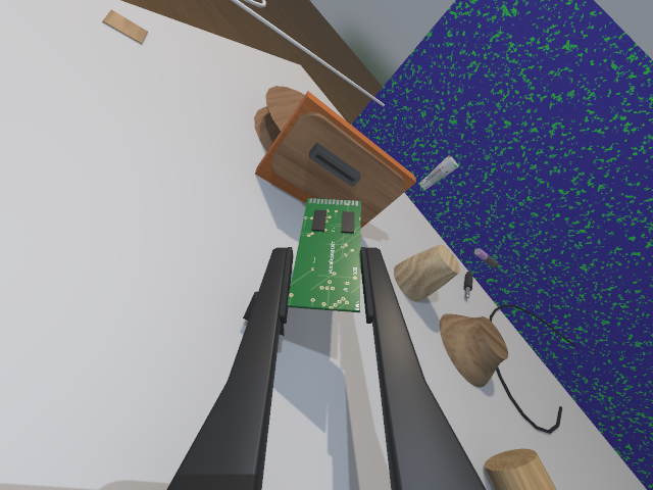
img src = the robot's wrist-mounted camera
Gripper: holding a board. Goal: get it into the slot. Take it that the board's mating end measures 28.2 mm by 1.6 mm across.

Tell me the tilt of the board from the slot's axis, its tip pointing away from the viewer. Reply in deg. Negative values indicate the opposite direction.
-2
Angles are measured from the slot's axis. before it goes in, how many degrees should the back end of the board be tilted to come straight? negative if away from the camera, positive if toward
+2°
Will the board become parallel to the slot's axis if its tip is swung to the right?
No
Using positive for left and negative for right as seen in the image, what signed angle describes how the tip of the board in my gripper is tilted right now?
-5°
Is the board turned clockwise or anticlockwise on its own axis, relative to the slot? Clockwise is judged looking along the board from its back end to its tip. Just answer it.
Anticlockwise
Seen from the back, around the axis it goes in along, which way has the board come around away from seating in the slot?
Counterclockwise
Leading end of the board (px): [334, 200]
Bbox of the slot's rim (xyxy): [314, 153, 355, 182]
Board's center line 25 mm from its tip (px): [330, 235]
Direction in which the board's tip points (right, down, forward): [0.08, -0.76, 0.65]
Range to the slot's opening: 17.9 cm
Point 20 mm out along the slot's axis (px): [336, 188]
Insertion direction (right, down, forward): [0.00, -0.74, 0.67]
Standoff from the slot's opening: 31.6 mm
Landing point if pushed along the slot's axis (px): [333, 167]
